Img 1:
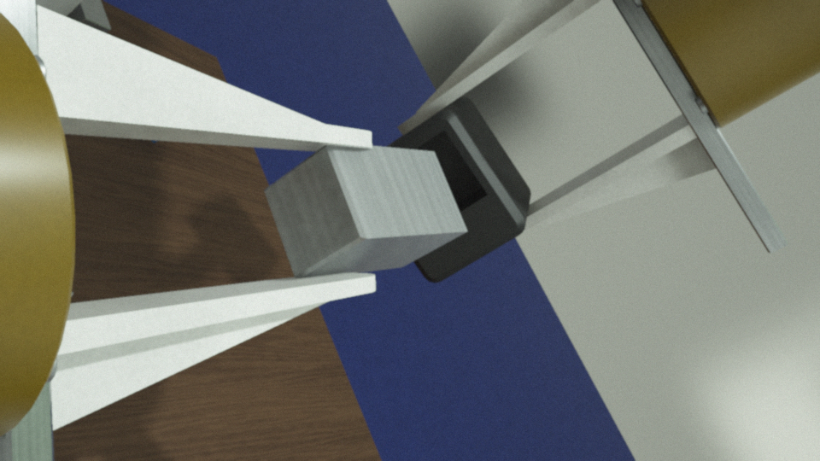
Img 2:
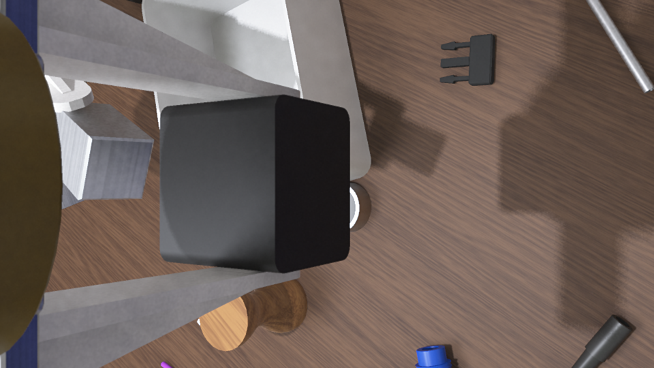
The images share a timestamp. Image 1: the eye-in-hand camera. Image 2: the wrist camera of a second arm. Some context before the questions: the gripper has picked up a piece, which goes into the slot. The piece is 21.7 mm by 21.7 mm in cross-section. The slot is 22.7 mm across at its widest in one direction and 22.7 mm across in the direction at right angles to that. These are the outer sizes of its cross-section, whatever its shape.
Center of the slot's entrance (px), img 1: (434,183)
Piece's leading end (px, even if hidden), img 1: (419,210)
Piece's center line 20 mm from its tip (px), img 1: (369,211)
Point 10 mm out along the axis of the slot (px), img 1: (428,190)
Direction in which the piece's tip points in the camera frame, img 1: [0.58, -0.04, 0.81]
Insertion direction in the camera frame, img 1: [0.20, -0.28, 0.94]
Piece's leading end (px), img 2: (117,170)
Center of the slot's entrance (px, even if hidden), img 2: (195,166)
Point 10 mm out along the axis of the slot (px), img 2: (172,166)
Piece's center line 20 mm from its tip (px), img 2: (95,147)
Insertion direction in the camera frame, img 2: [0.85, 0.00, -0.53]
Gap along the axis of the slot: 32.8 mm
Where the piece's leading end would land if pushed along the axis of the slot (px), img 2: (191,168)
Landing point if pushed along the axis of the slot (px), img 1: (440,182)
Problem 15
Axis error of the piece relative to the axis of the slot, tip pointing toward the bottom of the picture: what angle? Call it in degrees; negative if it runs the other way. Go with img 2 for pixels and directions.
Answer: 23
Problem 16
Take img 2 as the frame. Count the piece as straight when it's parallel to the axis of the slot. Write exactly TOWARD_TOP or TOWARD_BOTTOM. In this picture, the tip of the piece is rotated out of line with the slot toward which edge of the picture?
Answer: TOWARD_BOTTOM
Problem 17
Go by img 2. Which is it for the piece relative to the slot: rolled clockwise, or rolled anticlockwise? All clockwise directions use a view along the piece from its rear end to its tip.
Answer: Clockwise
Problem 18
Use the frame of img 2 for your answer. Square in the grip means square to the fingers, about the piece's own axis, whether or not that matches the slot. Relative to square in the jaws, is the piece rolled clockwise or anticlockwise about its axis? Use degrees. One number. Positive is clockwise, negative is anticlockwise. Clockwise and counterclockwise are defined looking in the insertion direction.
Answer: -25
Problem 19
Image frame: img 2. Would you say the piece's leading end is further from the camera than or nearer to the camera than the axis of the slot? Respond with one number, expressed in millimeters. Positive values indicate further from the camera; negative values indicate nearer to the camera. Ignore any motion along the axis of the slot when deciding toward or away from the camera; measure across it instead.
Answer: -1.8
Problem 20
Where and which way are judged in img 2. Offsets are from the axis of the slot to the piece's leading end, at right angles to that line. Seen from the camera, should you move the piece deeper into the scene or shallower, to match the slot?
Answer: Deeper
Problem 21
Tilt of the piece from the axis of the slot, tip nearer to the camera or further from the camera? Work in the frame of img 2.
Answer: Nearer
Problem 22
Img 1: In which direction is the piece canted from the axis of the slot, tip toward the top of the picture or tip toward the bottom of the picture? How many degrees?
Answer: 11 degrees down
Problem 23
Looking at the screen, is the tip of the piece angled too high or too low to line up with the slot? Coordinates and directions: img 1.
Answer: Too low
